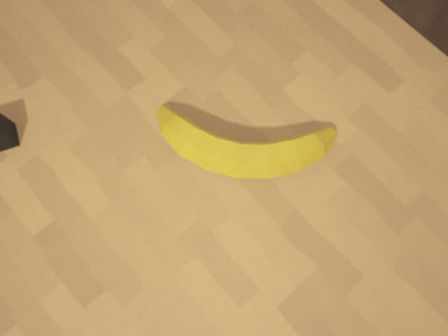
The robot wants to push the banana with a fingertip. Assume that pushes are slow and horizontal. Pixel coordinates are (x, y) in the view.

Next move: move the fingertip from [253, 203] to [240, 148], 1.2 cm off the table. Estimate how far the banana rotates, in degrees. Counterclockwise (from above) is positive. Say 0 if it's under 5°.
0
